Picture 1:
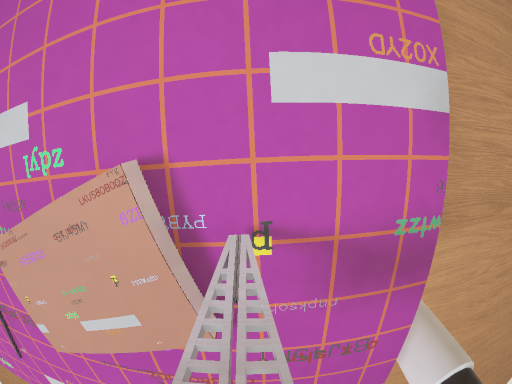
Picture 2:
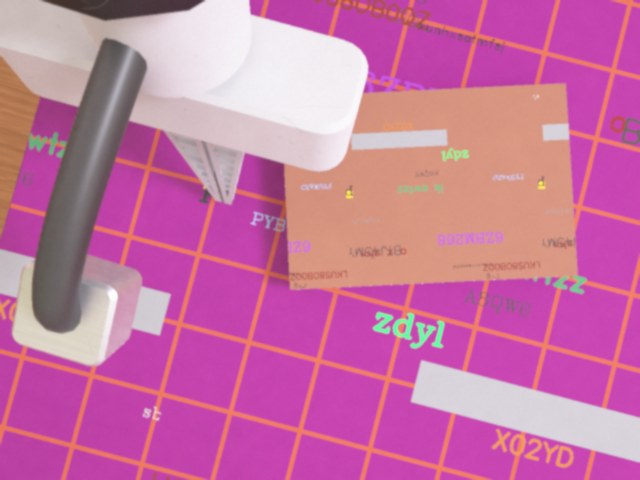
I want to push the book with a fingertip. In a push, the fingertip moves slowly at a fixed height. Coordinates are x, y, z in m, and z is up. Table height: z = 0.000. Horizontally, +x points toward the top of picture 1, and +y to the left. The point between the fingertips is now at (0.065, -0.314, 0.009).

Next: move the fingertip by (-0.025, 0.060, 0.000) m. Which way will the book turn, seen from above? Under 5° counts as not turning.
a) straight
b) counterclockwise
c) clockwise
a

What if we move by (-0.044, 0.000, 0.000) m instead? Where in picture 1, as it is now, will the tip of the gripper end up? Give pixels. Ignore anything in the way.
(241, 301)

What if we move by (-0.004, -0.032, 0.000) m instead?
(297, 244)
